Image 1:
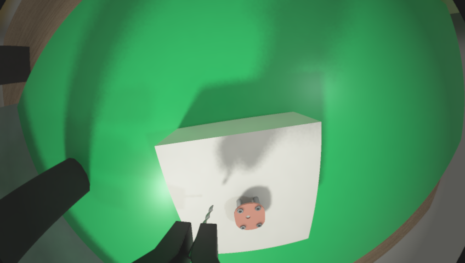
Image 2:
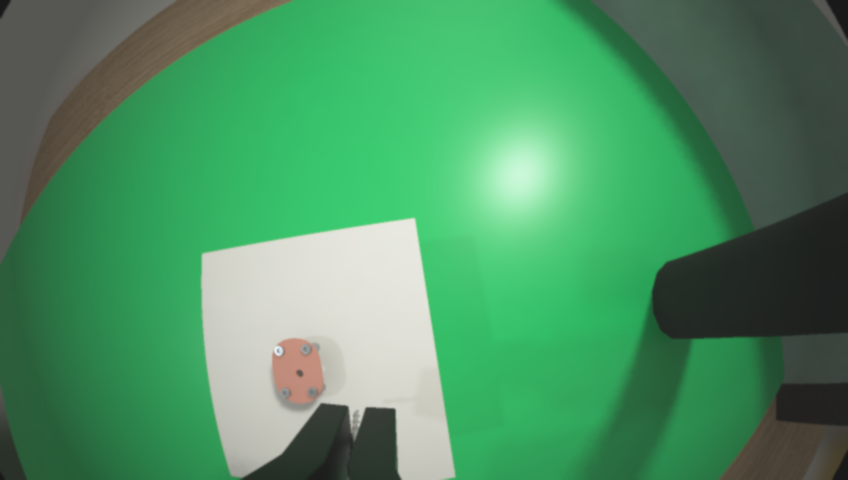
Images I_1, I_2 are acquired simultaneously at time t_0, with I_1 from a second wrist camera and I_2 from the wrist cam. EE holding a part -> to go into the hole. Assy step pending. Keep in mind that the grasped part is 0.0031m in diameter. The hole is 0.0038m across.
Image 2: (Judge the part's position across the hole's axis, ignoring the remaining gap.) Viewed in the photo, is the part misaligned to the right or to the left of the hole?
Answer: Right
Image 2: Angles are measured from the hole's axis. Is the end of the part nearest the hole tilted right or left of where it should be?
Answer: left
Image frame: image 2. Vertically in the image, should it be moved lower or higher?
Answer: Higher
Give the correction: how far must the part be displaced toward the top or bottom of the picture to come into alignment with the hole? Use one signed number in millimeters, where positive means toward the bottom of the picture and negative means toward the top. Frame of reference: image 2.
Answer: -15.1 mm
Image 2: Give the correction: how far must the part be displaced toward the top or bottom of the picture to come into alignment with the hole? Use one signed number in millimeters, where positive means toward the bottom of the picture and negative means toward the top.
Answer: -15.1 mm
